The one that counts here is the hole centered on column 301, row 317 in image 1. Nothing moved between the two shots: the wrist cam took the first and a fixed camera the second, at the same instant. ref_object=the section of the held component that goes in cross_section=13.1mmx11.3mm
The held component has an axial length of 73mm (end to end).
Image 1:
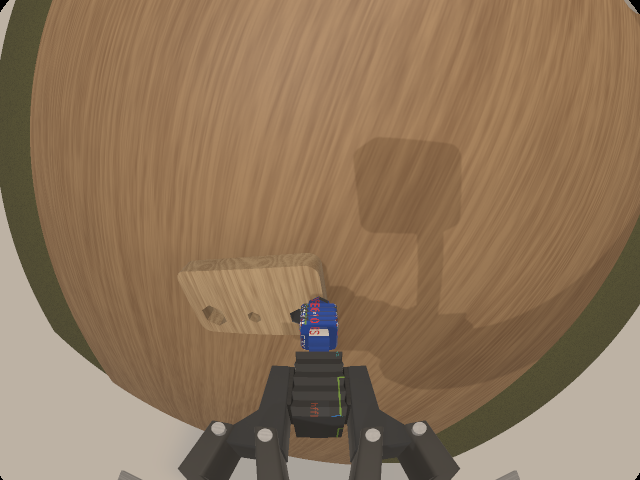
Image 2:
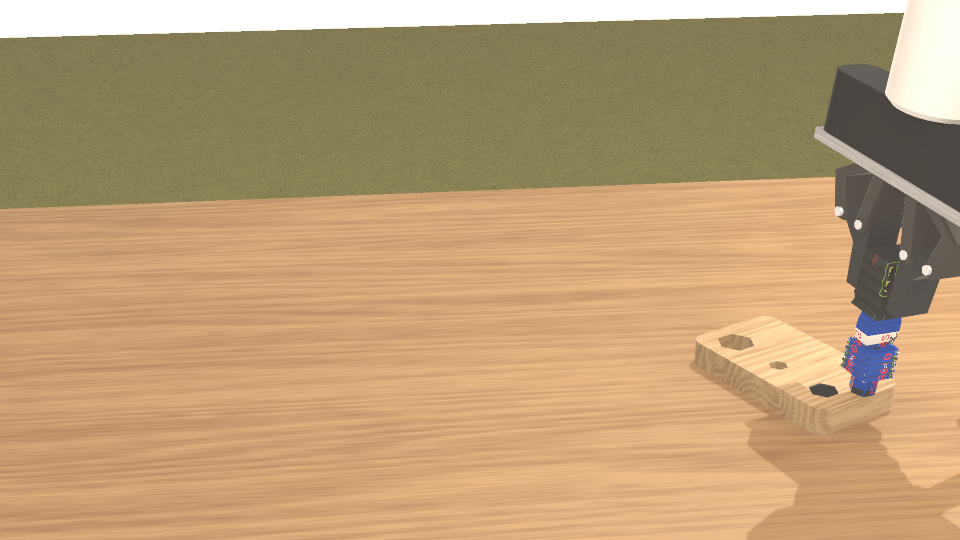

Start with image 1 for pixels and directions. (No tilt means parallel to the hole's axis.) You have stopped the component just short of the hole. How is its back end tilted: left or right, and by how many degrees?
Right, 5°

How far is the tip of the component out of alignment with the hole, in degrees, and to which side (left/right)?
5 degrees, left

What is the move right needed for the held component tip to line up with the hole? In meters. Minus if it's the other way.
-0.009

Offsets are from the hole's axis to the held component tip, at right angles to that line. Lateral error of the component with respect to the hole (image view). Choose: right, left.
Right

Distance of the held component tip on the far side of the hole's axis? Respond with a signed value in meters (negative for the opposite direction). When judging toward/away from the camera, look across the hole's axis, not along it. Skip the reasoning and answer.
-0.015

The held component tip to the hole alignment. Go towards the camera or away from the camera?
Away

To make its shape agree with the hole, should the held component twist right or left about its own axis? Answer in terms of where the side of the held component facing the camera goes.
Left

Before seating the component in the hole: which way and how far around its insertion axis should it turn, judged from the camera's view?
counterclockwise 8°

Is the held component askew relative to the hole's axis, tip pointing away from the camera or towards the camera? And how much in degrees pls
Away, 5 deg
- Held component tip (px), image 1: (318, 304)
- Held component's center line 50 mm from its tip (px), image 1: (318, 378)
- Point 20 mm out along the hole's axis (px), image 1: (295, 342)
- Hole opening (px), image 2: (823, 390)
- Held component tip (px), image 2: (861, 390)
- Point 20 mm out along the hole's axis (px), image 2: (827, 353)
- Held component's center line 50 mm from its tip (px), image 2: (885, 299)
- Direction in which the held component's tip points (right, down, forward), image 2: [-0.10, 0.89, 0.45]
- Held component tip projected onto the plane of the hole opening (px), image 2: (861, 394)
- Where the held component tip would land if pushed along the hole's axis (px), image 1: (319, 302)

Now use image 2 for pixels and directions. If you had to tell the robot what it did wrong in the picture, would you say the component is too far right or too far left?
I'd say it's too far right.

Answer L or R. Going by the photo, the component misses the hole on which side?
R
